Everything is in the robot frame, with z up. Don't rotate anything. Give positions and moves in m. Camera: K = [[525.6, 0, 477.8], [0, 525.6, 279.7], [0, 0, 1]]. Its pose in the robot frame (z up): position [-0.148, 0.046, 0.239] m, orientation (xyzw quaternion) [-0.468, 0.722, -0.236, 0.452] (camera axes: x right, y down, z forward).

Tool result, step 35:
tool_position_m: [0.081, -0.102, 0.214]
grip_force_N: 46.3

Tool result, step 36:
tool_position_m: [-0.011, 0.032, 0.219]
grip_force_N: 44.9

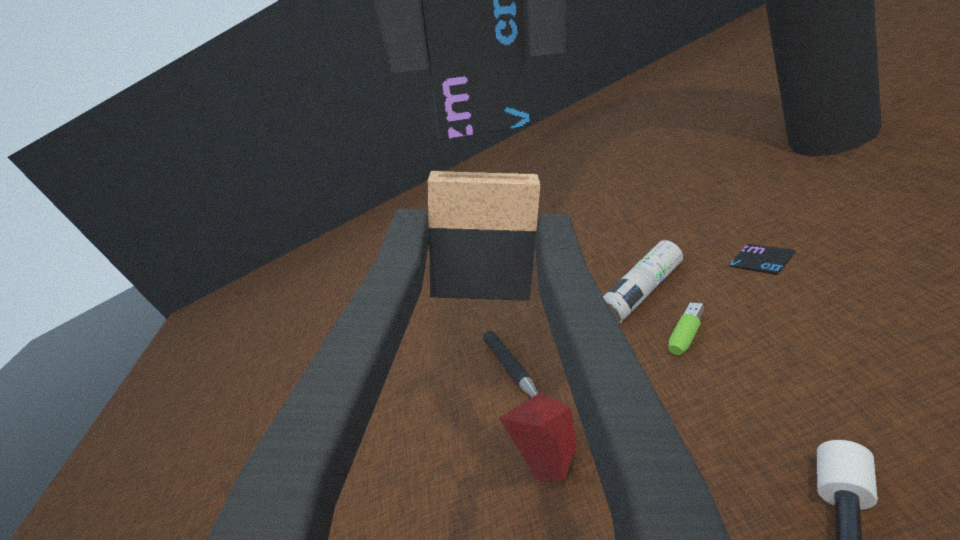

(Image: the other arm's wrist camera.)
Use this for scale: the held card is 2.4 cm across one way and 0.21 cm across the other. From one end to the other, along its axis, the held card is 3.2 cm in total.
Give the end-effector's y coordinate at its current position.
0.032
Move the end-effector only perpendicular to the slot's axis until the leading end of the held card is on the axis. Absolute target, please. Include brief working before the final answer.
Now at [-0.011, 0.032, 0.219]
Move by [0.003, -0.001, 0.000]
x: -0.011 + 0.003 = -0.008
y: 0.032 - 0.001 = 0.031
z: 0.219 + 0.000 = 0.219
Answer: [-0.008, 0.031, 0.219]
